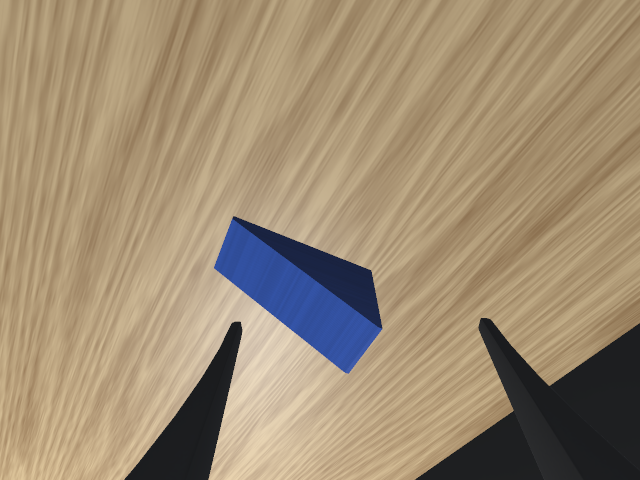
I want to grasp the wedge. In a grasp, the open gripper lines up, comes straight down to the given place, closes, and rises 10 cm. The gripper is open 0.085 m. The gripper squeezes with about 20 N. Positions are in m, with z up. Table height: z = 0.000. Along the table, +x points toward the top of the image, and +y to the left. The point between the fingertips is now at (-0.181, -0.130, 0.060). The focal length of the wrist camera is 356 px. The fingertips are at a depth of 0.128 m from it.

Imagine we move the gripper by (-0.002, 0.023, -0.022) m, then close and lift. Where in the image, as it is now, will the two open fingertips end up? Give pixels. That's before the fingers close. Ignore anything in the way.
(197, 292) and (401, 288)

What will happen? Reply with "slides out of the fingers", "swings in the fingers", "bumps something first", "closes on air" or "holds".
closes on air
